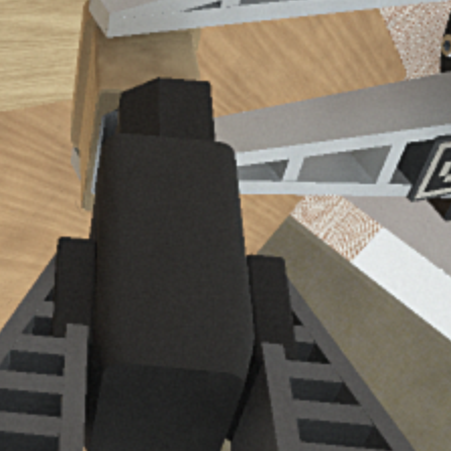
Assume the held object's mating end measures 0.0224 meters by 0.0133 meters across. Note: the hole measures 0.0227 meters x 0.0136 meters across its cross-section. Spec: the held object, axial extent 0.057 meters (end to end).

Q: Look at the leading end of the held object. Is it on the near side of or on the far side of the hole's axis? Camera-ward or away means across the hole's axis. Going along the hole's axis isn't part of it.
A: Near side
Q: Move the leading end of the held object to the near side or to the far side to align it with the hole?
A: Far side
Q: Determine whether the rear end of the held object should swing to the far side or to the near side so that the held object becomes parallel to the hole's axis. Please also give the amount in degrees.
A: 1° to the far side
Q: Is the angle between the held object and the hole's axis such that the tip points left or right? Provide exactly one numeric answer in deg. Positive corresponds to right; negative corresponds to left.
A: 4
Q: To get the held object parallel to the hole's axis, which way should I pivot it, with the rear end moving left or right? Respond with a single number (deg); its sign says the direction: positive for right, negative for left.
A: 4
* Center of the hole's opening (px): [139, 157]
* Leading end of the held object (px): [155, 135]
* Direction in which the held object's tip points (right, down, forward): [0.10, -0.74, 0.67]
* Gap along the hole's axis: 1.0 mm
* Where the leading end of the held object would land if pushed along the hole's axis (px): [155, 131]
